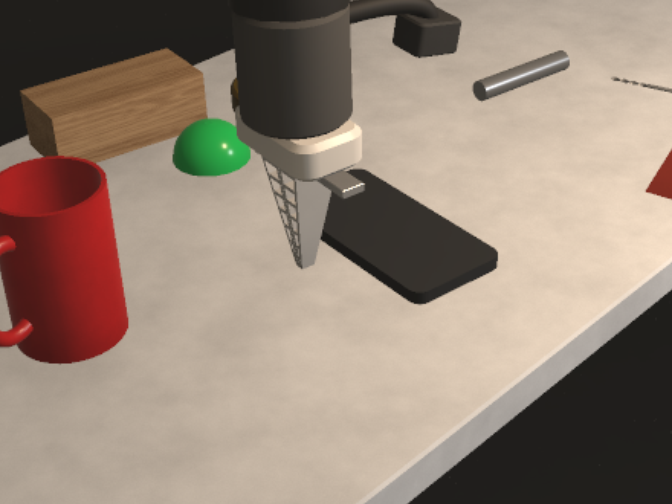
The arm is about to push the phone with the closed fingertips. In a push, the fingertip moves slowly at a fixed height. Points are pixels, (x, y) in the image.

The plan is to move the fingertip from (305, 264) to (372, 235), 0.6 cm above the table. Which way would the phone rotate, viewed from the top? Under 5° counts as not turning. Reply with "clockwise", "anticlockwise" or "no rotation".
no rotation
